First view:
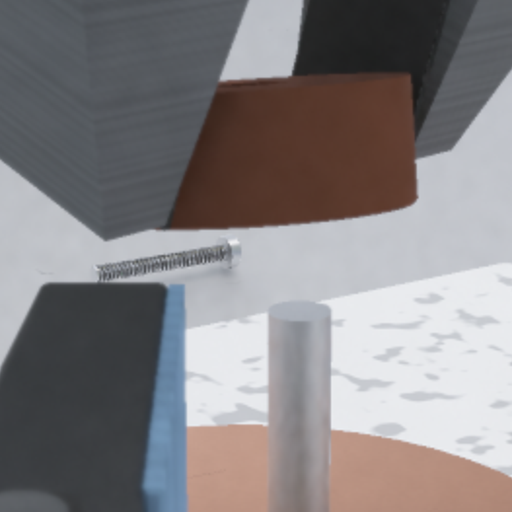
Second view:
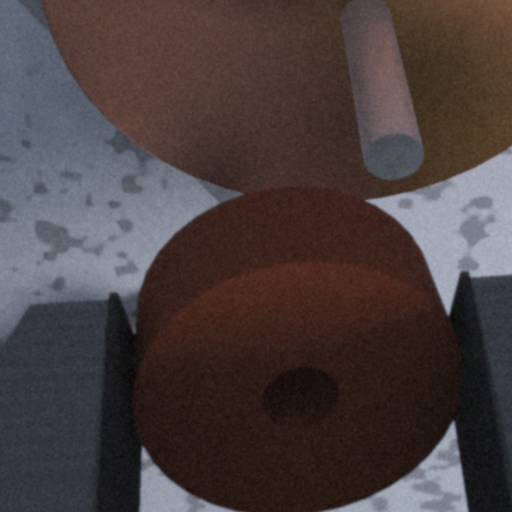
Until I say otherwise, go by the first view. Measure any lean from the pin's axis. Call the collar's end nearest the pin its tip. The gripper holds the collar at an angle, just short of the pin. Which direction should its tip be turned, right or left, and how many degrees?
Left, 4 degrees

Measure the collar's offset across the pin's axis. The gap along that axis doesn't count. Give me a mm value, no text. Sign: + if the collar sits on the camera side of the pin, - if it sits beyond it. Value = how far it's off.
13.2

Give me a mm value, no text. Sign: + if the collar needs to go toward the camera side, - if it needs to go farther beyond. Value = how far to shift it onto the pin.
-13.2

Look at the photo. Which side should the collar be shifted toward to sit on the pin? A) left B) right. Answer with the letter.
B

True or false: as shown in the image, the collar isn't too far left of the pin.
False

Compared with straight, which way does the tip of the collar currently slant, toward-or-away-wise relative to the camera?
Toward the camera

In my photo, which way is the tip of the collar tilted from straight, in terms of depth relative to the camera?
Toward the camera

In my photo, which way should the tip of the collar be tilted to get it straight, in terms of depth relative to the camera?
Away from the camera
